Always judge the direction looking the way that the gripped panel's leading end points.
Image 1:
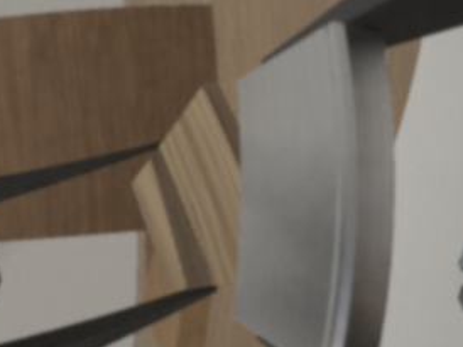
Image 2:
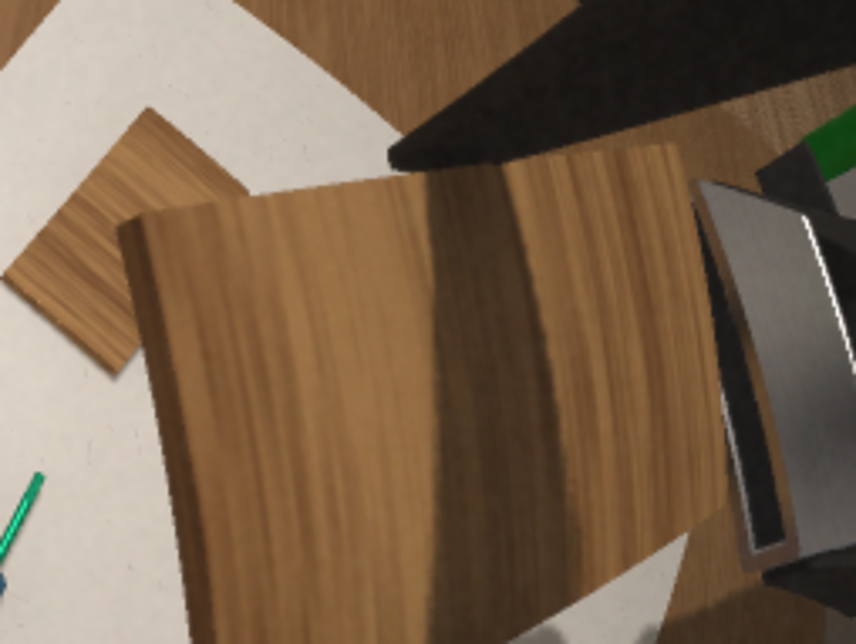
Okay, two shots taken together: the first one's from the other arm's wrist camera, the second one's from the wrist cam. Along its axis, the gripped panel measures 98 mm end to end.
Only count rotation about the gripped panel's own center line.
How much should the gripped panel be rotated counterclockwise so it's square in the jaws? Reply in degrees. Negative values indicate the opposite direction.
-0.5
